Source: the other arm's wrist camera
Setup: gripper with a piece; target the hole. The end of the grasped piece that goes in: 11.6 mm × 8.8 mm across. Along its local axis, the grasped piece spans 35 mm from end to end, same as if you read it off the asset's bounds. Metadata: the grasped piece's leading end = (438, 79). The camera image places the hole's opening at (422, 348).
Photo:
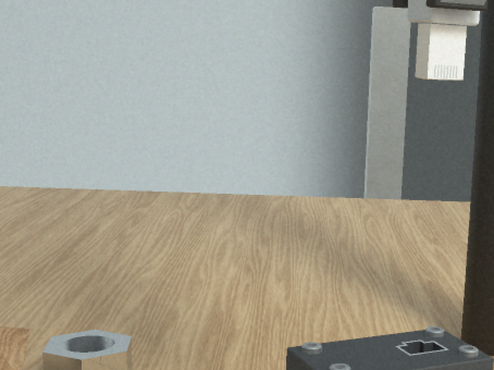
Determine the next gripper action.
It's lined up and straight, so push it straight in.
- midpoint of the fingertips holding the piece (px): (438, 8)
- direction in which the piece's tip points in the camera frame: [-0.06, 0.97, 0.22]
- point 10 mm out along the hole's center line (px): (424, 316)
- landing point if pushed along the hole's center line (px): (422, 348)
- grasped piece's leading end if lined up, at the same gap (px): (439, 79)
